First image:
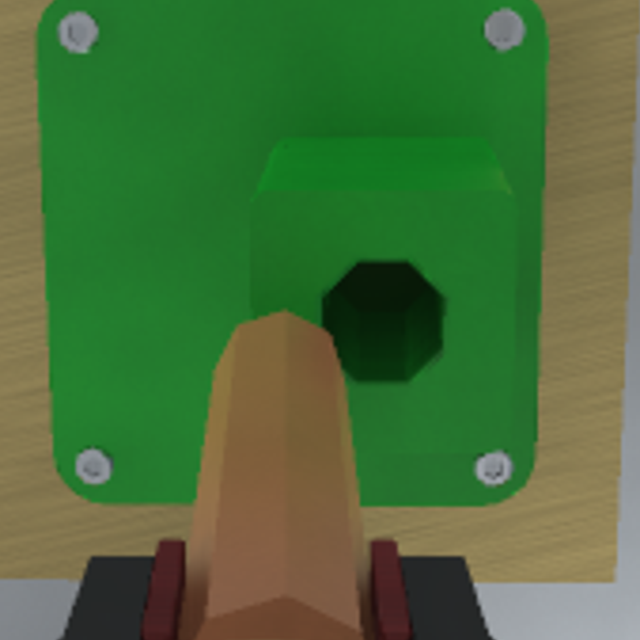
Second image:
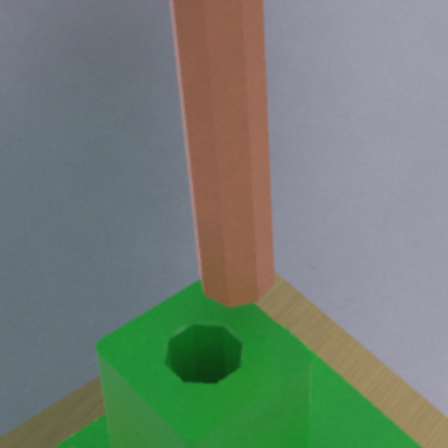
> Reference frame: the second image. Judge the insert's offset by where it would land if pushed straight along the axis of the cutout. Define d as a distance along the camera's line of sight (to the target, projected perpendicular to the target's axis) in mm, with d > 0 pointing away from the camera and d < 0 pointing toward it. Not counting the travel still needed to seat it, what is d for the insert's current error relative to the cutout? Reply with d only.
9.0
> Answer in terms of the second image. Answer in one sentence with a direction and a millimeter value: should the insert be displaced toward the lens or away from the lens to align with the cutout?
It should be displaced 9.0 mm toward the lens.
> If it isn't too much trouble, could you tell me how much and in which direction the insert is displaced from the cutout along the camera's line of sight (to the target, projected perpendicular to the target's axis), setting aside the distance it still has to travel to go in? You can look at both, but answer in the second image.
9.0 mm away from the camera
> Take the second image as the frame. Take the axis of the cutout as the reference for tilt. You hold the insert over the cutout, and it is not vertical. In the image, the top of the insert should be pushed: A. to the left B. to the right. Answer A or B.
B
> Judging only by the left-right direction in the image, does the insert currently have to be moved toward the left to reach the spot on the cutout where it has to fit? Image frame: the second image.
Yes
